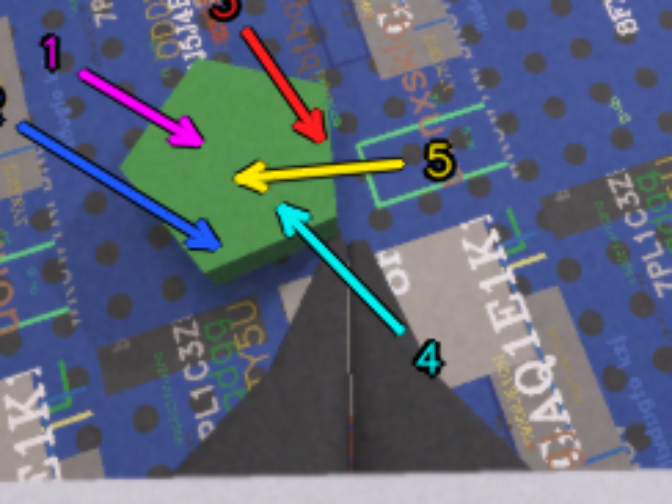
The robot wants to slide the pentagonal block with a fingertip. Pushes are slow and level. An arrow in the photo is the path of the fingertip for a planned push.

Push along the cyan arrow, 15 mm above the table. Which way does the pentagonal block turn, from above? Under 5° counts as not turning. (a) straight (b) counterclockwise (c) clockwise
a
